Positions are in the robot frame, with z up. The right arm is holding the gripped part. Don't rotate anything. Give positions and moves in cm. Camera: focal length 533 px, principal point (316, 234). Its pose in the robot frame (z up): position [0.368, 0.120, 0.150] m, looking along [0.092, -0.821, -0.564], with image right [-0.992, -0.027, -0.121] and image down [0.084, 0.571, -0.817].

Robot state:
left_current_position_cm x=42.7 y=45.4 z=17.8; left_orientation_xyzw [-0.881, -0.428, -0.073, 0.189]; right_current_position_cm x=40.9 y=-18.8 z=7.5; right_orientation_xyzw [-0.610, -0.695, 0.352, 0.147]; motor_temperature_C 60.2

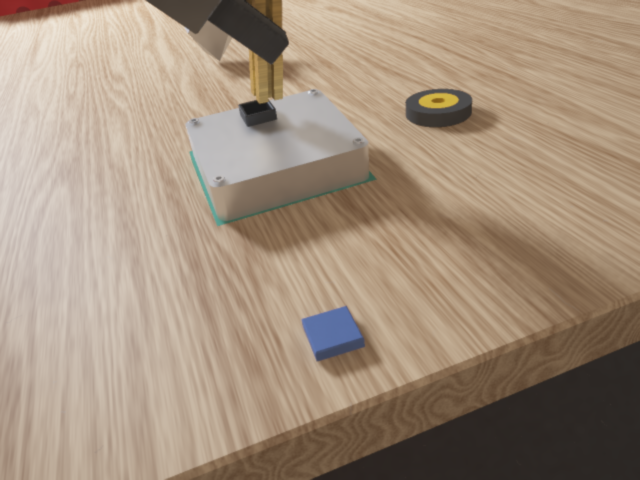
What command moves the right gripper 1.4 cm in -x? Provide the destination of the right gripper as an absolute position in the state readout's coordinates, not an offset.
x=39.5 y=-18.8 z=7.5
